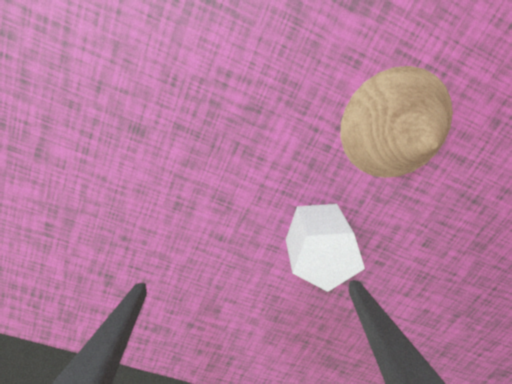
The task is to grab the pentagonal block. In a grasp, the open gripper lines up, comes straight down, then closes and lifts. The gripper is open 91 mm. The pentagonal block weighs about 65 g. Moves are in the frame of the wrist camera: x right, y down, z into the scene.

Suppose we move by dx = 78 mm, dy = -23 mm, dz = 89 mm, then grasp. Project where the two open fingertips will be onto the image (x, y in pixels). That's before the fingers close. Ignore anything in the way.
[296, 219] and [420, 218]

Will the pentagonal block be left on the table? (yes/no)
yes
